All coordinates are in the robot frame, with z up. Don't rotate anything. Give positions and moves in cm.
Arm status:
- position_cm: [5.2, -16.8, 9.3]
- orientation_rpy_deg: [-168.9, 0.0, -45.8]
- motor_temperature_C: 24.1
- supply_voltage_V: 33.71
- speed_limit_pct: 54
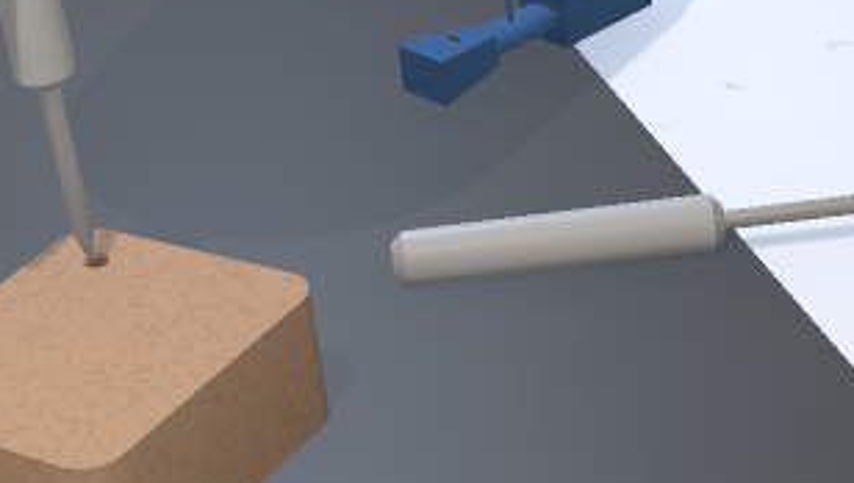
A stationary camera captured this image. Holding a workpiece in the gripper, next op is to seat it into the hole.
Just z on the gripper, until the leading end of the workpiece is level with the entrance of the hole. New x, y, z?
[5.2, -16.8, 9.1]

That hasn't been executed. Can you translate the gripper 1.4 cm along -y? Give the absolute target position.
[5.2, -18.2, 9.3]

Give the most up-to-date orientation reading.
[-168.9, 0.0, -45.8]
